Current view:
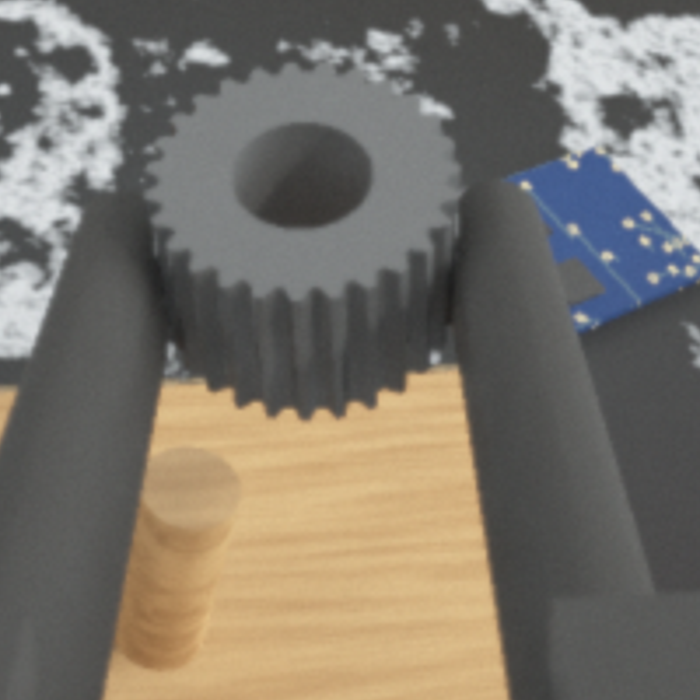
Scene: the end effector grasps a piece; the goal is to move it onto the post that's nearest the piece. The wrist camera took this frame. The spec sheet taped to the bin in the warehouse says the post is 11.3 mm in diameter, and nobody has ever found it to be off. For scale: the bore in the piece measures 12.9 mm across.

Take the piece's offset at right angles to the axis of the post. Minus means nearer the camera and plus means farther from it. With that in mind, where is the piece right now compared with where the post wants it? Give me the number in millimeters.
+3 mm
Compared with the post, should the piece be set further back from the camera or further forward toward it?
Further forward
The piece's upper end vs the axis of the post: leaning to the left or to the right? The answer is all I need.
Left
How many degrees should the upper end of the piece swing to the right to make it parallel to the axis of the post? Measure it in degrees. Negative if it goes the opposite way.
12
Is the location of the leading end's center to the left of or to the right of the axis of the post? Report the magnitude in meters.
Right, 0.007 m
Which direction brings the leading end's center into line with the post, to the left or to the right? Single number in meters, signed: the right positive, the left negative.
-0.007
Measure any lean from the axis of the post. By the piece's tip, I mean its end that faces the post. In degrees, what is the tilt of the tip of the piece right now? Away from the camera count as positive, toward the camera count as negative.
+7°
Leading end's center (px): (309, 300)
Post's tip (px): (190, 487)
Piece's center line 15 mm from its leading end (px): (303, 201)
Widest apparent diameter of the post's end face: 103 px
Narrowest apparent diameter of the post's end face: 82 px
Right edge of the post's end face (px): (240, 500)
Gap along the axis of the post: 0.030 m
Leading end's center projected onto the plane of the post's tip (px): (259, 479)
